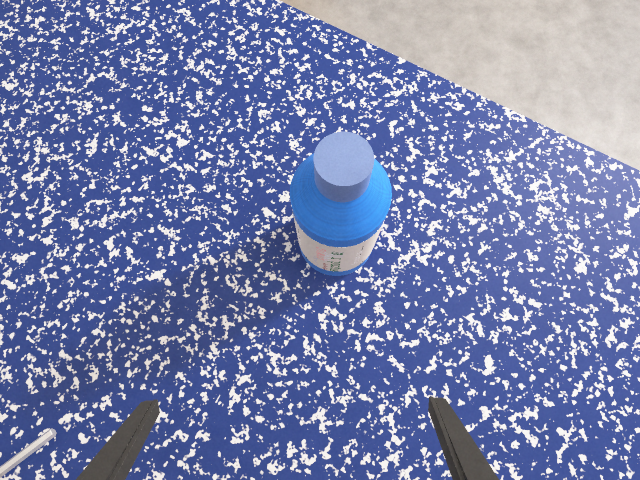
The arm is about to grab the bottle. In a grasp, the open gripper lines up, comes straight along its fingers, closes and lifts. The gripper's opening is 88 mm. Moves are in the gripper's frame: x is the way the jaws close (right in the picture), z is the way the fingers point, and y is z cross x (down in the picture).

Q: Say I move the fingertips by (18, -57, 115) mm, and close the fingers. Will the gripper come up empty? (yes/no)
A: no
